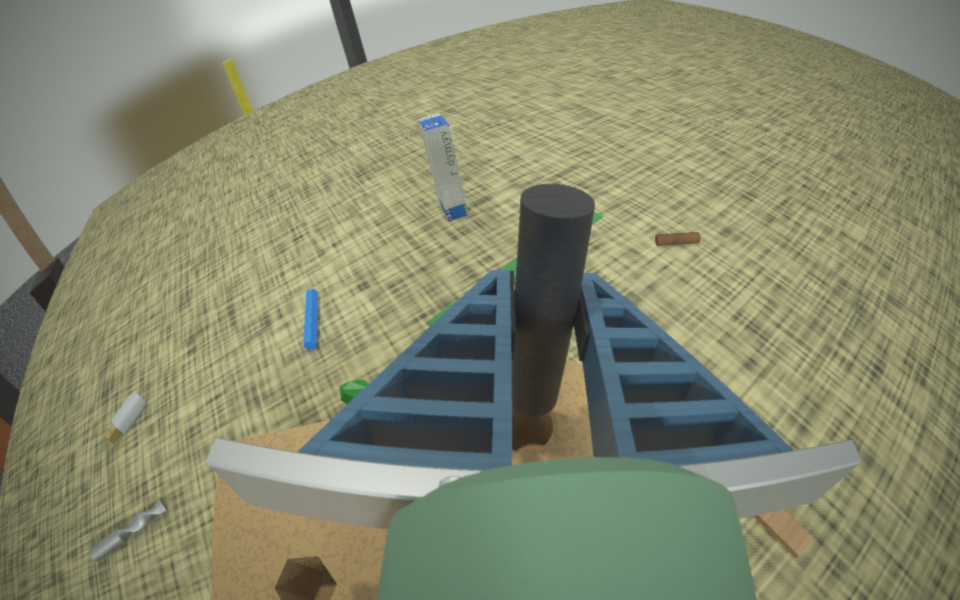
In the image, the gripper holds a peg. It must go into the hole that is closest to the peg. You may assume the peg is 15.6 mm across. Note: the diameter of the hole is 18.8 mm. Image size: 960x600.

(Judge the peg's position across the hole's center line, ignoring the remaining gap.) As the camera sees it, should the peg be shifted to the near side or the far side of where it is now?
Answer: the near side
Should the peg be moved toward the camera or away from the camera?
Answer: toward the camera
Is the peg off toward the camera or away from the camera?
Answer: away from the camera
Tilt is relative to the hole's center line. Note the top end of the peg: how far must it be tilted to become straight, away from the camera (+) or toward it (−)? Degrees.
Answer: -5°
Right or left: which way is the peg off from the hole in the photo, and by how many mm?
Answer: Right, 3.6 mm
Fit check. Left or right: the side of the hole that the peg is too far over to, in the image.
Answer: Right
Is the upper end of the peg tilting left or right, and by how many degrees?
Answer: Right, 10 degrees
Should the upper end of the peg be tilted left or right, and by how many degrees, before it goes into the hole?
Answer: Left, 10 degrees
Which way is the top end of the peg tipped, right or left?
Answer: It's tipped right.
